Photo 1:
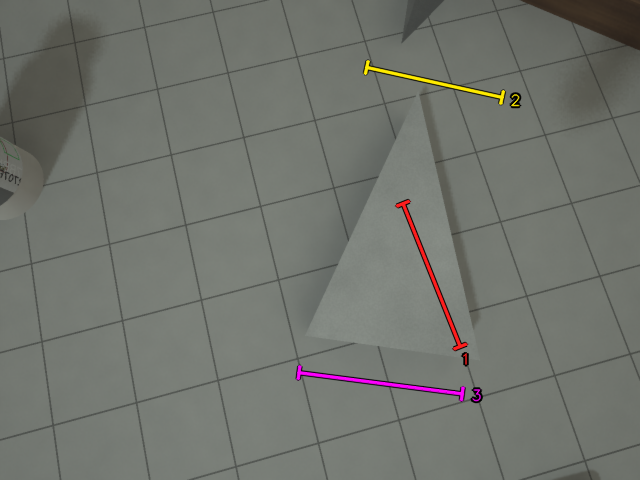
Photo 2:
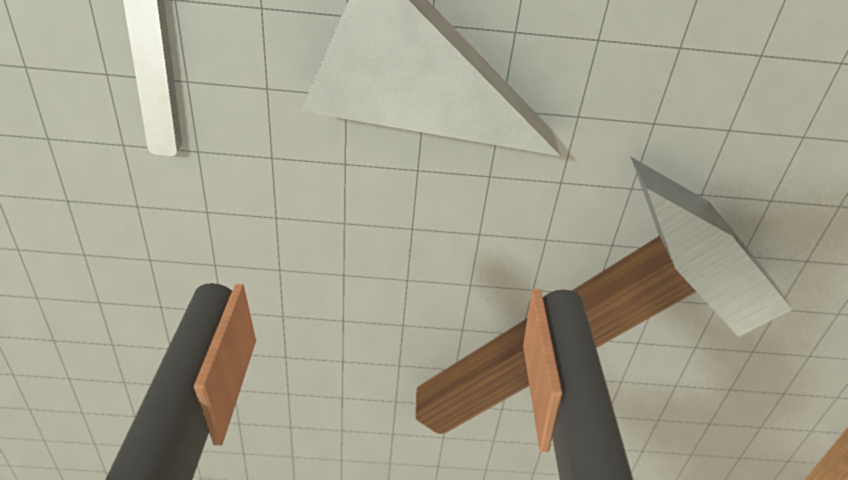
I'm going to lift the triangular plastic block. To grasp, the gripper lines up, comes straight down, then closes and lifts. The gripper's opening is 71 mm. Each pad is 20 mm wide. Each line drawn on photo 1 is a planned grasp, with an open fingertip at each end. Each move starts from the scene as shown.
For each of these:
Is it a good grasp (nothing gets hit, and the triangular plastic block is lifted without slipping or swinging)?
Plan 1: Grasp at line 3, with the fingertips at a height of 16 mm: No
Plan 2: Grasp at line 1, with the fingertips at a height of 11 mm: No
